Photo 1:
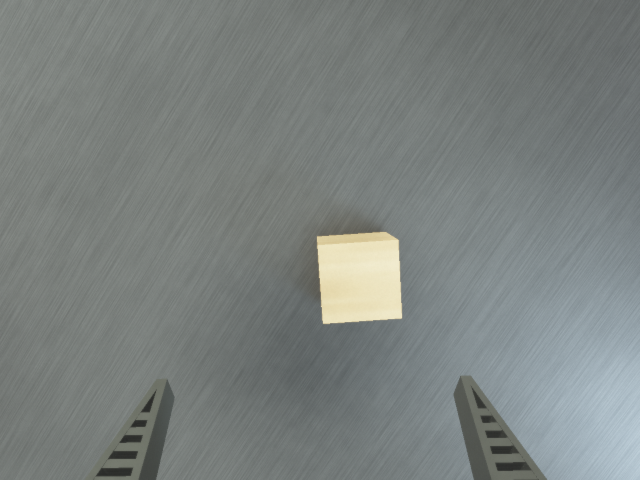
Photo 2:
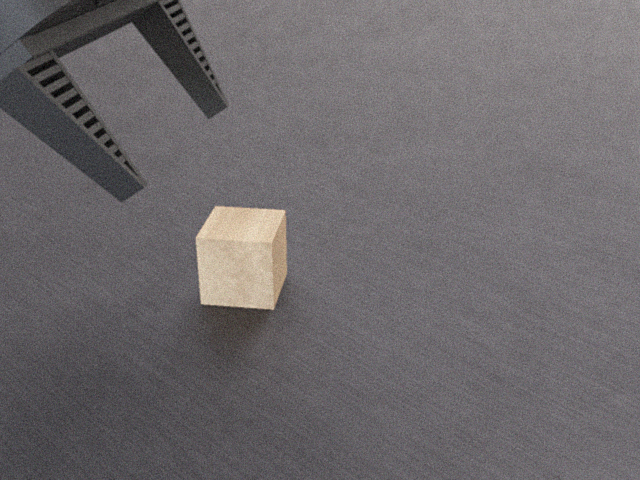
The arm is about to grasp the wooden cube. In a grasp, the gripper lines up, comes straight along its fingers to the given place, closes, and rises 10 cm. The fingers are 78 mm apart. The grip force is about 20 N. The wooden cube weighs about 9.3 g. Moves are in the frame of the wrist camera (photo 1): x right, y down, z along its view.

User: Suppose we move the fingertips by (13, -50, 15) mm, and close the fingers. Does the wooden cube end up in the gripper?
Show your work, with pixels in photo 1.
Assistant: Open fingertips: (229, 209) and (482, 208)
Their height above the table: 24 mm
Way in: clear.
Between the pads: nothing. They close 2 mm to the side of it.
Answer: No

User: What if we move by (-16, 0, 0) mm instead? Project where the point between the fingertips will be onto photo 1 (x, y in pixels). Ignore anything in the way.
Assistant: (254, 387)

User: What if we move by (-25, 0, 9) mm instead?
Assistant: (228, 377)
